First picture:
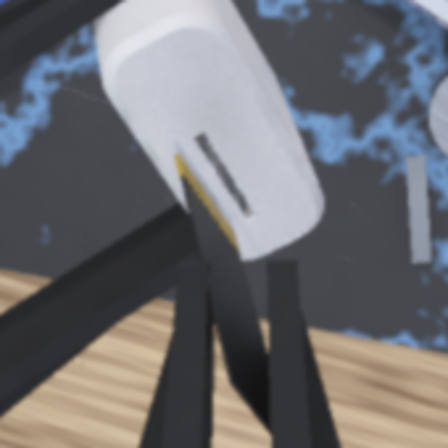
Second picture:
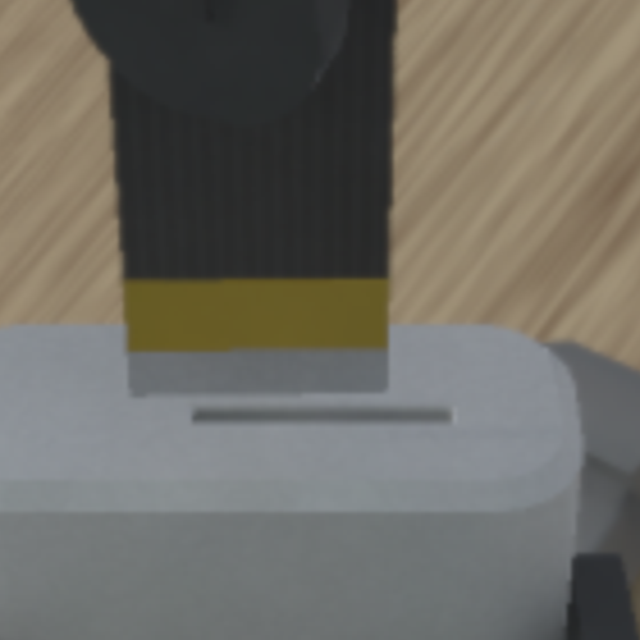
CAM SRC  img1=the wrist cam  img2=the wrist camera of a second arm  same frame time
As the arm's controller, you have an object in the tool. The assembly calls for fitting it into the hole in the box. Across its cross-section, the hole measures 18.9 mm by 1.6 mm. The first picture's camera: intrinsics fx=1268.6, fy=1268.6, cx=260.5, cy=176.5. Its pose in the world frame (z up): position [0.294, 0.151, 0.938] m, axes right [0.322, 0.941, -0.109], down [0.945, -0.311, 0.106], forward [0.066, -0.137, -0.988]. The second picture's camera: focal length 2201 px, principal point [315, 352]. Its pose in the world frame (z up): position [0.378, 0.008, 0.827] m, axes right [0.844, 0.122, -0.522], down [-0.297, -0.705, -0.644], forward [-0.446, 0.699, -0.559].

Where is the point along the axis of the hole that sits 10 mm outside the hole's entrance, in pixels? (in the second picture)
[322, 304]

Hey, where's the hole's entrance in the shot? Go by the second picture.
[322, 413]

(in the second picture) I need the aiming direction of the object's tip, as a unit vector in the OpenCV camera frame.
[0.00, 0.78, 0.62]

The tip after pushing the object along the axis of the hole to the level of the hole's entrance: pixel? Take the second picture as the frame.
[259, 439]

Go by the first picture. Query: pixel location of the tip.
[201, 181]

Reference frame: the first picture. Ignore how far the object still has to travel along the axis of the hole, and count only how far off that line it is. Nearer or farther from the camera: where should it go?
farther

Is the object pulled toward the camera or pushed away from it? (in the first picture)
pulled

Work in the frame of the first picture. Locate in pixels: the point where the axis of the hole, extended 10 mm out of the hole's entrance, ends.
[235, 212]

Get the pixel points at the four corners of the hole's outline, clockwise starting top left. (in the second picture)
[193, 406], [451, 406], [452, 420], [192, 420]

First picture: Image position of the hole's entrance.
[225, 177]

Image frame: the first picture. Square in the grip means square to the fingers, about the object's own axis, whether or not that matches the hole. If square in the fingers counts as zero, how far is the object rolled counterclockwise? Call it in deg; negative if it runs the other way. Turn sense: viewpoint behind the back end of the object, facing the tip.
26

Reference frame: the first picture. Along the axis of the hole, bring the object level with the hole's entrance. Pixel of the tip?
[197, 166]

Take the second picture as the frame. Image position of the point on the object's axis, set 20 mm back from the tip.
[253, 153]

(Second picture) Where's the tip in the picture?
[258, 391]
